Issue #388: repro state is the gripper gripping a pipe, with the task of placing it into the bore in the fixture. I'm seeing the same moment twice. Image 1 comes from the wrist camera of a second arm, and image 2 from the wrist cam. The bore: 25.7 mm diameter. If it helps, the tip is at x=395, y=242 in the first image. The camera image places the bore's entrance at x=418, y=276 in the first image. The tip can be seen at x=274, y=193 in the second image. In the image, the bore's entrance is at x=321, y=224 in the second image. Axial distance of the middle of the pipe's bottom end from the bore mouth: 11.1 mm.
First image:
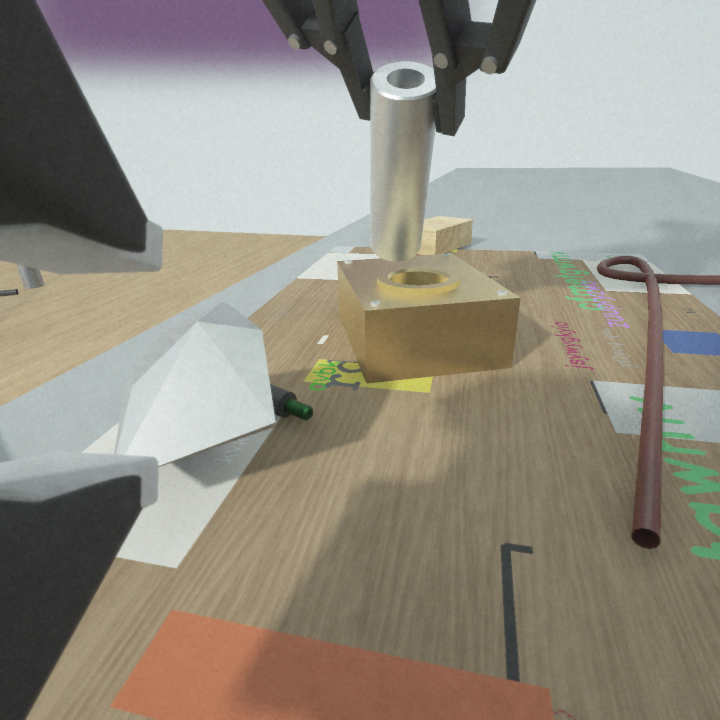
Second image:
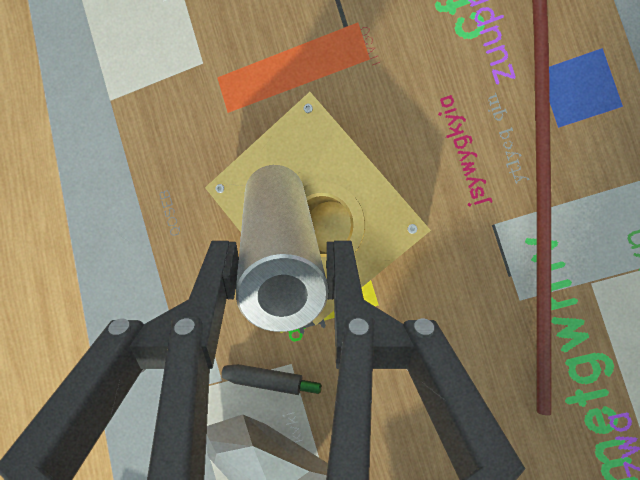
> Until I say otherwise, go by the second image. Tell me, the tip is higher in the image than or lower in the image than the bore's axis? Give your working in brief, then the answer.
Tip at x=274, y=193, bore at x=321, y=224
Gap along the axis ≈ 11.1 mm
Pushed straight in, it lands at x=281, y=196
Its miss has a component of 29.5 px toward the top of the picture
Scale that way ≈ 2.26 px/mm
Offset = 29.5 / 2.26 = 13.1 mm
So: higher

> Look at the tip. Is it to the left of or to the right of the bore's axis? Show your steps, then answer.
Tip at x=274, y=193, bore at x=321, y=224
Gap along the axis ≈ 11.1 mm
Pushed straight in, it lands at x=281, y=196
Its miss has a component of 39.8 px to the left
Scale that way ≈ 2.21 px/mm
Offset = 39.8 / 2.21 = 18.0 mm
So: left

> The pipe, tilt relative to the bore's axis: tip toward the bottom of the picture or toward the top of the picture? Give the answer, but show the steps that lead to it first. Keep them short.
Tip at x=274, y=193
50 mm back along its center line: x=279, y=248
If it were straight, that would be at x=230, y=175
The difference has a component of 72.2 px toward the bottom of the picture
At about 3.17 px/mm, that's 72.2 / 3.17 = 22.8 mm
Its back end leans asin(22.8 / 50) = 27° that way, so its tip points toward the top of the picture
So: up

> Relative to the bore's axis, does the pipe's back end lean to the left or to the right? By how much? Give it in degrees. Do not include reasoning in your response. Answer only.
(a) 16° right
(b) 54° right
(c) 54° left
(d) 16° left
a
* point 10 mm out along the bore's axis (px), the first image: x=418, y=254
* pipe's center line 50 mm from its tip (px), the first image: x=401, y=149
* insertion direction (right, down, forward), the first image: [0.02, 0.90, 0.43]
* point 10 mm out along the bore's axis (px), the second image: x=317, y=223
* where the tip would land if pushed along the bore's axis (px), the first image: x=395, y=265
